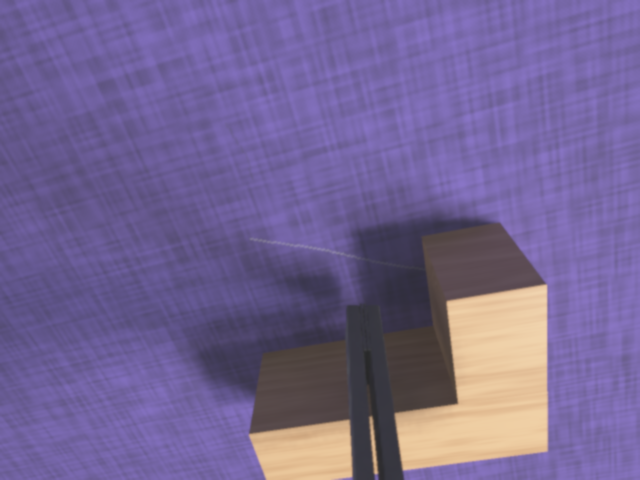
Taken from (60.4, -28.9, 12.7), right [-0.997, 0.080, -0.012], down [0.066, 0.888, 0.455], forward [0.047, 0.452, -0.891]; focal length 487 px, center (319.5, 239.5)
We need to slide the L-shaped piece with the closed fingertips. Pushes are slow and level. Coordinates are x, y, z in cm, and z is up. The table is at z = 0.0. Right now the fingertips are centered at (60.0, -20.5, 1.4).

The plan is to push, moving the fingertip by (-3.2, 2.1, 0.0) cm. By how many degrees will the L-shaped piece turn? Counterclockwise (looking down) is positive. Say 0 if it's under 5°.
-16
